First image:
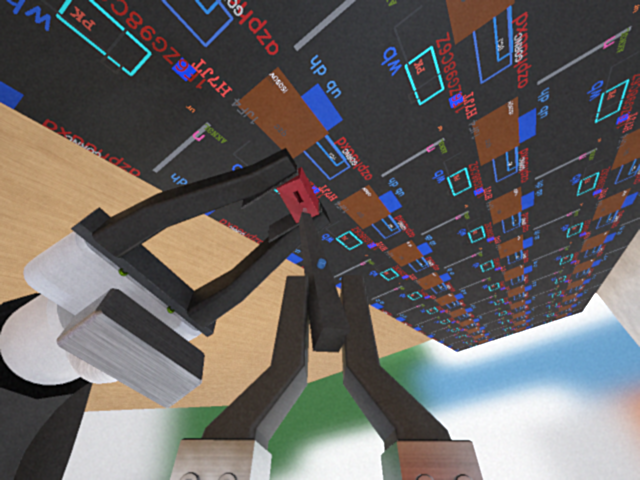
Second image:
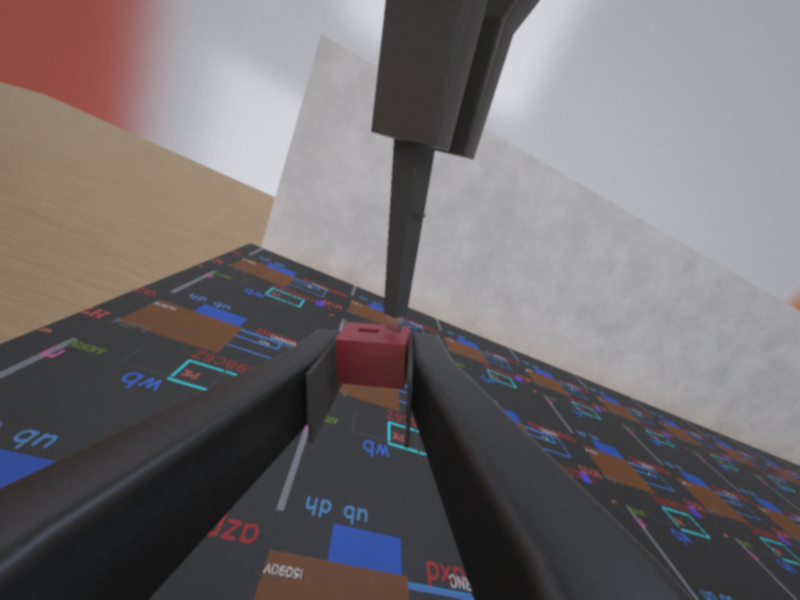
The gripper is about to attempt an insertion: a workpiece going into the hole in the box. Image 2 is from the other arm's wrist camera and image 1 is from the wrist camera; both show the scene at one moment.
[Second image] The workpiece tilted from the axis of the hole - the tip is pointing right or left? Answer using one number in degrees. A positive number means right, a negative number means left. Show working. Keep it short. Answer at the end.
Tip at (393, 330)
50 mm back along its center line: (412, 162)
If it were straight, that would be at (393, 156)
The difference has a component of 20.2 px right
At about 3.68 px/mm, that's 20.2 / 3.68 = 5.5 mm
Its rear end leans asin(5.5 / 50) = 6° that way, so its tip points left
Answer: -6
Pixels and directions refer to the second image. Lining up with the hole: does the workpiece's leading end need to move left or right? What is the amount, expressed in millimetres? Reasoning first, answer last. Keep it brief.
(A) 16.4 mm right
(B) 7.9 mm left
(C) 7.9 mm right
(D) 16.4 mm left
Tip at (393, 330), hole at (368, 330)
Gap along the axis ≈ 1.2 mm
Pushed straight in, it lands at (393, 333)
Its miss has a component of 24.5 px right
Scale that way ≈ 3.09 px/mm
Offset = 24.5 / 3.09 = 7.9 mm
Answer: B
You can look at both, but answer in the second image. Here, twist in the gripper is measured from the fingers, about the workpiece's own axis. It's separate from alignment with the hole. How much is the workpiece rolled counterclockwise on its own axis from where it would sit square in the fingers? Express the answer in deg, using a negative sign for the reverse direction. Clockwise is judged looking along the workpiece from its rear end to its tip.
-18
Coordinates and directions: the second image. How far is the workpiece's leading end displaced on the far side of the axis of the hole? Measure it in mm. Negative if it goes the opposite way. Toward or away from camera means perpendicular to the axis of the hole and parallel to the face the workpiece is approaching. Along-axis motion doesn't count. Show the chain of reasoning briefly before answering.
The second image: tip at (393, 330), hole at (368, 330)
The first image: tip at (303, 212), hole at (298, 197)
Let g be the gap along the axis, d the offset away from the second image's camera, and s the offset to the right in the second image
s ≈ 7.9 mm
In the second image it looks -0.3 mm out along the axis: 0.9 g + 0.43 d - 0.02 s = -0.3
In the first image it looks 7.4 mm out along the axis: 0.43 g - 0.65 d + 0.62 s = 7.4
Solving: g = 1.3 mm, d = -3.0 mm
Answer: -3.0
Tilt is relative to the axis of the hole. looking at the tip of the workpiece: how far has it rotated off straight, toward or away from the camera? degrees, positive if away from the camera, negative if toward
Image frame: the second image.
-6°
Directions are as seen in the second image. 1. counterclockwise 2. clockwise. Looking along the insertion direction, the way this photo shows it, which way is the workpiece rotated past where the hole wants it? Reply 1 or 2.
2
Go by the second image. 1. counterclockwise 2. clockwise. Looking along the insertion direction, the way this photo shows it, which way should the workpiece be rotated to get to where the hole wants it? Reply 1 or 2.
1
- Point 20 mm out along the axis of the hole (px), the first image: (295, 216)
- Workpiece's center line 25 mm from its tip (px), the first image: (309, 240)
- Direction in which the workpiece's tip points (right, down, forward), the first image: [-0.15, -0.57, 0.81]
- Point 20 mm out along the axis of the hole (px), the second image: (366, 270)
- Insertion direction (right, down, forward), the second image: [-0.02, 0.94, 0.33]
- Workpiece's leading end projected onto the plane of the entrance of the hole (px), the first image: (303, 211)
